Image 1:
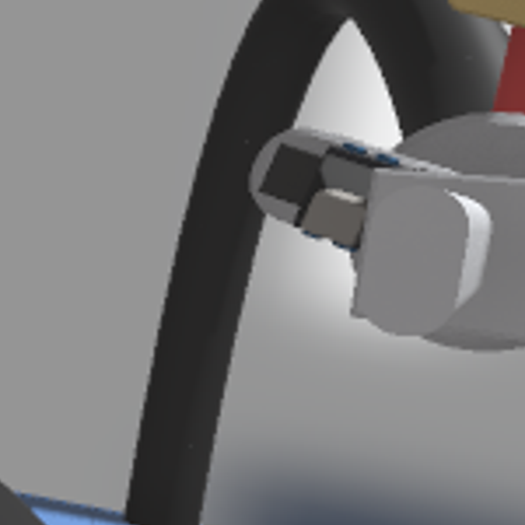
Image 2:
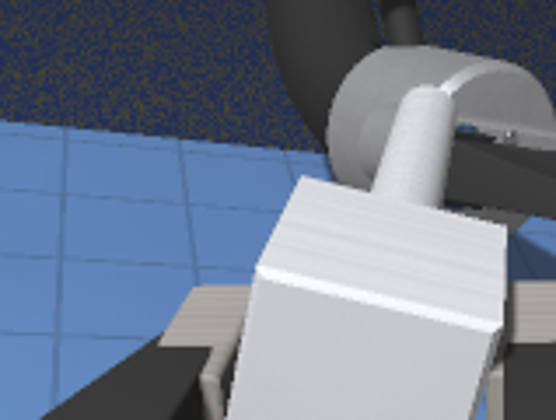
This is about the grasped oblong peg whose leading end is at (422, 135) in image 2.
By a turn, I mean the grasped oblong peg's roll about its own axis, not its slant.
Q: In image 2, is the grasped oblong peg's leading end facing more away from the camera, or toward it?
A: away

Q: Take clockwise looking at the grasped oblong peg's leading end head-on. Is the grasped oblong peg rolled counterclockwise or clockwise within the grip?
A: counterclockwise
